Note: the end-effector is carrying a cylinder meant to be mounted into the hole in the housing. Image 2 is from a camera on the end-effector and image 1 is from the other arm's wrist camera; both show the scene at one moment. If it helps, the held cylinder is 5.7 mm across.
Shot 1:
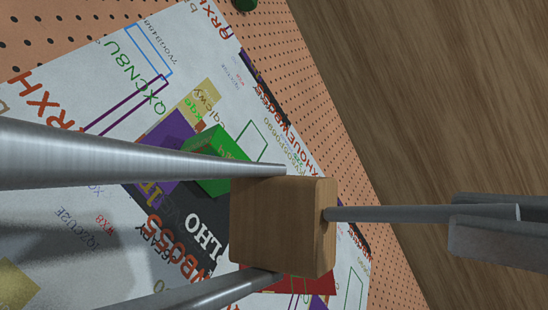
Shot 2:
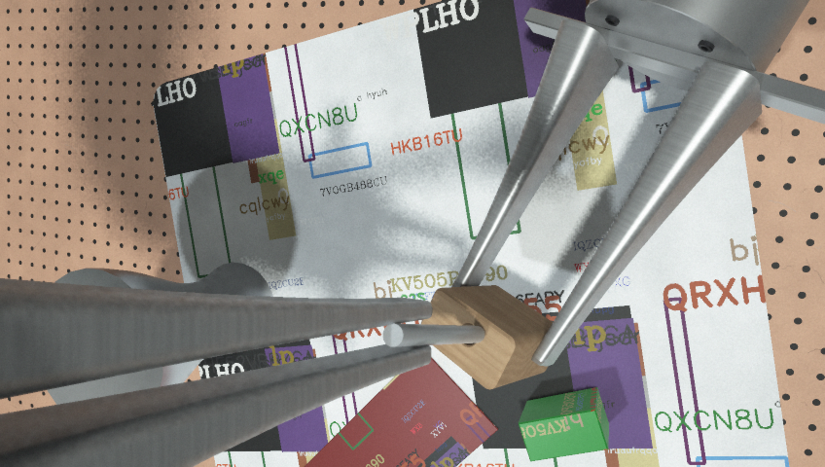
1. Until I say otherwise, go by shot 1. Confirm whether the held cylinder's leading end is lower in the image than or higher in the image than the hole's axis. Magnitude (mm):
4 mm higher
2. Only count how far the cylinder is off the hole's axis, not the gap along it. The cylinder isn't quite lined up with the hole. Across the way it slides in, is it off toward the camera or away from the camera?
toward
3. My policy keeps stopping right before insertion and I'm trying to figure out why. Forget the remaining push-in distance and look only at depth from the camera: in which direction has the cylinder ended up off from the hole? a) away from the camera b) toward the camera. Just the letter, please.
b
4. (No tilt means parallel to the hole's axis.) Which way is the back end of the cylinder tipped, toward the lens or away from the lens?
Toward the lens
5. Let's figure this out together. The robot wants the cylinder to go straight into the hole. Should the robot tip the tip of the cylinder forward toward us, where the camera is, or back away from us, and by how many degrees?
Forward toward us, 12 degrees.
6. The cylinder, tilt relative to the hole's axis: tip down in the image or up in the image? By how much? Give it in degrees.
5° down
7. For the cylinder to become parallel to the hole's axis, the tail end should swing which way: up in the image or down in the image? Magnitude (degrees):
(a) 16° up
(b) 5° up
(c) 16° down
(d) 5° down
d
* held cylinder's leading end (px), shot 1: x=324, y=214
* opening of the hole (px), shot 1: x=325, y=224
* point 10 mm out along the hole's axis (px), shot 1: x=351, y=227
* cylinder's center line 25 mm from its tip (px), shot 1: x=388, y=214
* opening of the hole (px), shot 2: x=467, y=334
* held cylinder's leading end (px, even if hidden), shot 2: x=479, y=334
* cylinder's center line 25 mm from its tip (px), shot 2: x=450, y=334
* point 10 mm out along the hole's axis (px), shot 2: x=450, y=337
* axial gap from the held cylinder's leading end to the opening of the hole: 0 mm
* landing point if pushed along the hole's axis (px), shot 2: x=480, y=334
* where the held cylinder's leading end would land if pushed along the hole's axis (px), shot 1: x=323, y=214
